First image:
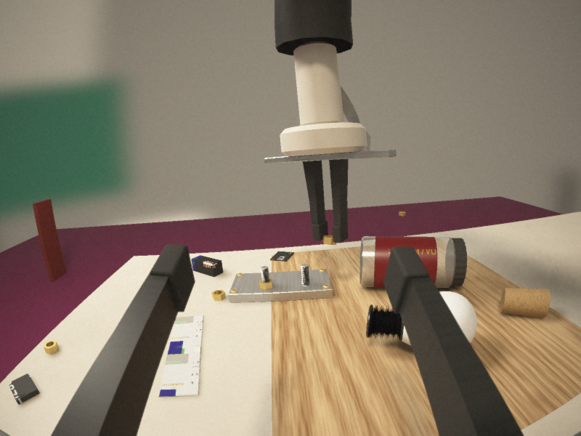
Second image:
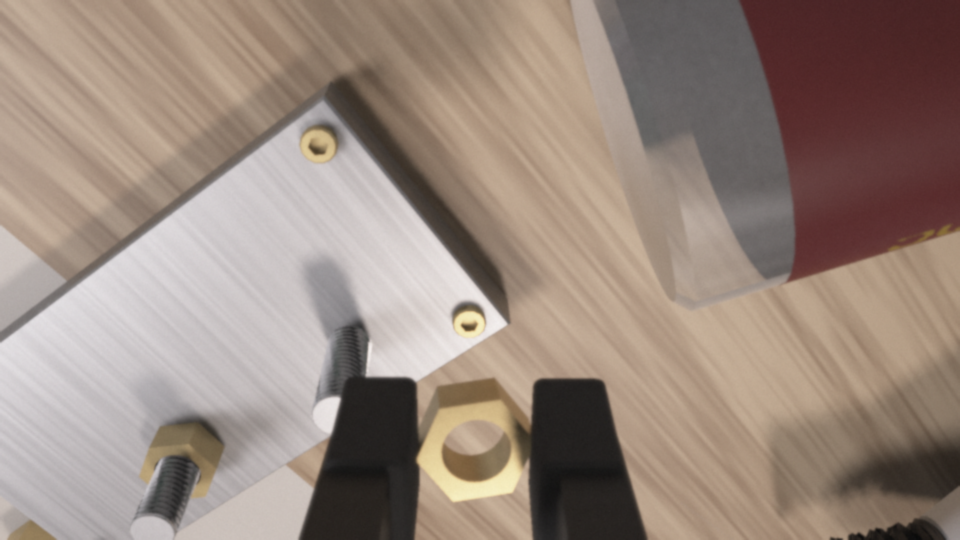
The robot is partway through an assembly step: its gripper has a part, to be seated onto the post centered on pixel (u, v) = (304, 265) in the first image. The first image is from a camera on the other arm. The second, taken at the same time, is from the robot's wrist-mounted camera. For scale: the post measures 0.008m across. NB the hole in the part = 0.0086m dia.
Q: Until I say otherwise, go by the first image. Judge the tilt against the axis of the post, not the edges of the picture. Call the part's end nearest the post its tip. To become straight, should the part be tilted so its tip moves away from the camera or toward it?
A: It should be tilted so its tip moves away from the camera.
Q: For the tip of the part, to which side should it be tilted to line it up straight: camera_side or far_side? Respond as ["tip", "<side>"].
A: ["tip", "far_side"]
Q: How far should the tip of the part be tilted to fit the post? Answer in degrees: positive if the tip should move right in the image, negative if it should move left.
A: +8°
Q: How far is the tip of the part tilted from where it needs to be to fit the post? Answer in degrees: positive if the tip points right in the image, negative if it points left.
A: -8°
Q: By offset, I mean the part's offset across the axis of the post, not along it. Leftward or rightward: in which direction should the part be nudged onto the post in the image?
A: Leftward
